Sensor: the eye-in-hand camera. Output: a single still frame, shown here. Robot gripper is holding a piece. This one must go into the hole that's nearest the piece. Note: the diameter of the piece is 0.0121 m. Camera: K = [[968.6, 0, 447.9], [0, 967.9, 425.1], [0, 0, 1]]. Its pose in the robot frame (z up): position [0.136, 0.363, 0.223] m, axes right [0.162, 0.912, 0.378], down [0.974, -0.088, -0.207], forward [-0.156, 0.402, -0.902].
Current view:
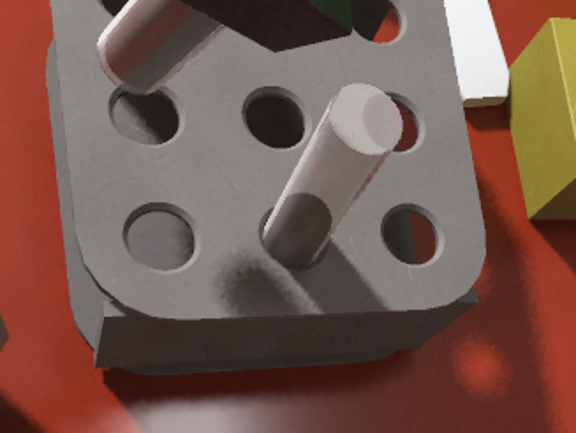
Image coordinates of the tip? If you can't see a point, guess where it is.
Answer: (132, 60)

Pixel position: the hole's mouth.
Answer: (147, 113)

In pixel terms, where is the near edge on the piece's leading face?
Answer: (125, 90)

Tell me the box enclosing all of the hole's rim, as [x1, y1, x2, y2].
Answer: [113, 83, 180, 142]

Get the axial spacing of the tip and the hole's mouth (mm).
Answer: 26.0 mm

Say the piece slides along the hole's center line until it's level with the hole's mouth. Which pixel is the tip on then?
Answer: (120, 133)

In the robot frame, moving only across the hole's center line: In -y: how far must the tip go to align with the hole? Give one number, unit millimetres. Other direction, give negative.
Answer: -5.5

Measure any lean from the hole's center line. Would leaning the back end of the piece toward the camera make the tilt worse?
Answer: Yes

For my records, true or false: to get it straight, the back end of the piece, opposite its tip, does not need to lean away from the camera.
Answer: False

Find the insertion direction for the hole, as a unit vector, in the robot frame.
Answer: [0.00, 0.00, -1.00]

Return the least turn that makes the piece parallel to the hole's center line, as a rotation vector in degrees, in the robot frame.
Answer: [13, -11, 0]

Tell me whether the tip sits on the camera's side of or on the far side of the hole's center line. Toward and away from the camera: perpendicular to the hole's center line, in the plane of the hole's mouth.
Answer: camera's side

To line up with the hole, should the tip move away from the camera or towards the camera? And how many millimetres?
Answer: away, 5.8 mm

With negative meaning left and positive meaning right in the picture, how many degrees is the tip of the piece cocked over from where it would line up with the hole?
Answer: -15°

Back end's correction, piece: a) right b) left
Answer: b

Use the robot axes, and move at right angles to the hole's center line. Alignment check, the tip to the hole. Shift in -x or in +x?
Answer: -x
